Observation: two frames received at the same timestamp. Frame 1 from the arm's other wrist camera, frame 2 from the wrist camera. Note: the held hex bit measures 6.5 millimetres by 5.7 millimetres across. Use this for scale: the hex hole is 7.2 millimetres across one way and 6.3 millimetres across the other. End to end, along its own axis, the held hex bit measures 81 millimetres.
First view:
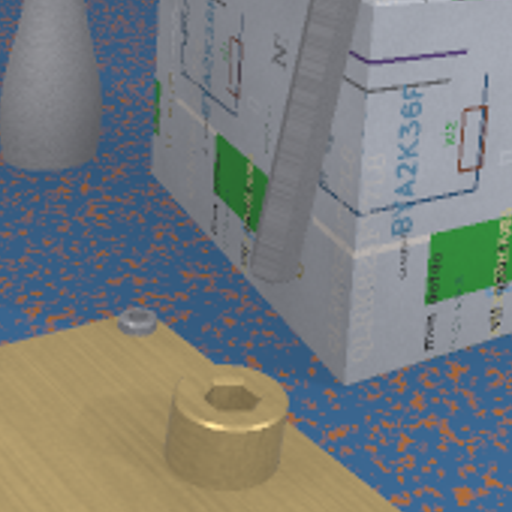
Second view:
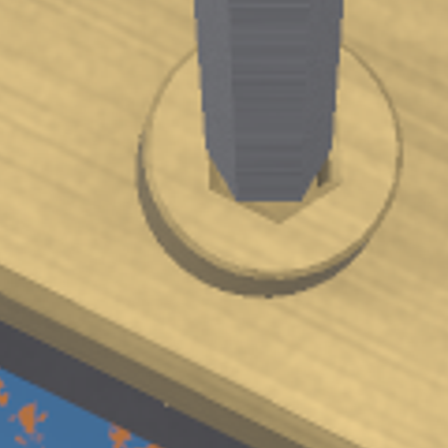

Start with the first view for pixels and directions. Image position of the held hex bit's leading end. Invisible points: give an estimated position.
(271, 272)
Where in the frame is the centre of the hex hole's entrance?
(231, 394)
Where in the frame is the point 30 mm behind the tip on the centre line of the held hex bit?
(323, 50)
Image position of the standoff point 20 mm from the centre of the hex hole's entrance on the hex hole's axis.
(256, 242)
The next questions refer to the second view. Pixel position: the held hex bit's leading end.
(268, 150)
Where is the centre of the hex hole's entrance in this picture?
(274, 148)
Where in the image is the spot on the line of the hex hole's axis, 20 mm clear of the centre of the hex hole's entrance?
(308, 79)
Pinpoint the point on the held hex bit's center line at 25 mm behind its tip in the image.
(268, 30)
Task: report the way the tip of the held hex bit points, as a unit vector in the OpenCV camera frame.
[0.00, 0.19, 0.98]
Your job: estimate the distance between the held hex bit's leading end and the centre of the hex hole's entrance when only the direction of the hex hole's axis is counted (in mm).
15.5 mm
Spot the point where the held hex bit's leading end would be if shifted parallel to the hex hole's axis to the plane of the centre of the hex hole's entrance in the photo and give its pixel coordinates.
(245, 198)
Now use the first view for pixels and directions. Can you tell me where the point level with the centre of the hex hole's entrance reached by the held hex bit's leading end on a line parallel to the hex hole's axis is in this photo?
(252, 387)
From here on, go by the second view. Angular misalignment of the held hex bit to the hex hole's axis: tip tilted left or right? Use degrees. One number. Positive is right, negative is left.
5
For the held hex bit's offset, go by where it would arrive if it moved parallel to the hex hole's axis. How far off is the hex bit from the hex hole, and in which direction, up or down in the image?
2.8 mm down
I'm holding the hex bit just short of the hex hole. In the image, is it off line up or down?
down
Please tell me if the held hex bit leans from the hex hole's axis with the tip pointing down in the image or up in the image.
Down
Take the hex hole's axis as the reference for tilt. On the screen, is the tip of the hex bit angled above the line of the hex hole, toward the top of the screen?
No
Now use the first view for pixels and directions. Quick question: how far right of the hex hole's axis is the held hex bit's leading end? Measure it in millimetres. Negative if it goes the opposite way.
2.5
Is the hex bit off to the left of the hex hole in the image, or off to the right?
It's off to the right.
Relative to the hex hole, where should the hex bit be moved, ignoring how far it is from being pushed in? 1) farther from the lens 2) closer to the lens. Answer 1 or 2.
2
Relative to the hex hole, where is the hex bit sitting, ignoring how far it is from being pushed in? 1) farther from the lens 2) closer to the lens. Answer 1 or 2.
1
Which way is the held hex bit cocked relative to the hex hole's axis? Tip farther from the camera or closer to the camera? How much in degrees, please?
Farther, 4°
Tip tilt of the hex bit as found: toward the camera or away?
As found, the tip is tilted 4° away from the camera.
